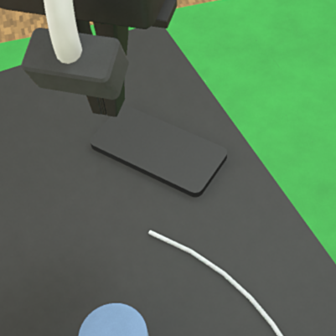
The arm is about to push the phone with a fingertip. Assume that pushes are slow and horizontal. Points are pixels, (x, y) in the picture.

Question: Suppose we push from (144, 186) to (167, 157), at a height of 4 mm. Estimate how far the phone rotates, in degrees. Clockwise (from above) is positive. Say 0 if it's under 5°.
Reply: -23

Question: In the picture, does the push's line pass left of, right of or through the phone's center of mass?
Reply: Right of it

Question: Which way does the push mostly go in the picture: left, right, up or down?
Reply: up
